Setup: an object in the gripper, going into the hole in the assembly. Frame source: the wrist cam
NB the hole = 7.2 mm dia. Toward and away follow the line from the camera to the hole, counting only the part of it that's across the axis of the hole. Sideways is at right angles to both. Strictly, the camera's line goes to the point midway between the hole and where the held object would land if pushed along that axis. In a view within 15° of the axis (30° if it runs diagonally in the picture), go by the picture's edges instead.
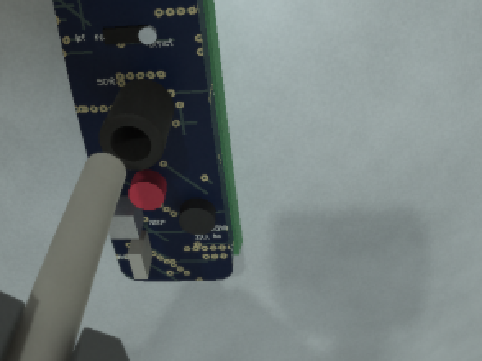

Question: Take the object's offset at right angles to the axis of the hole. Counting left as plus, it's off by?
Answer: 2 mm
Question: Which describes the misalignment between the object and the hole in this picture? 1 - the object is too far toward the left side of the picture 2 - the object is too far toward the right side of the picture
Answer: 1
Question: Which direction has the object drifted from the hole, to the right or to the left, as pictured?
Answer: It has drifted to the left.
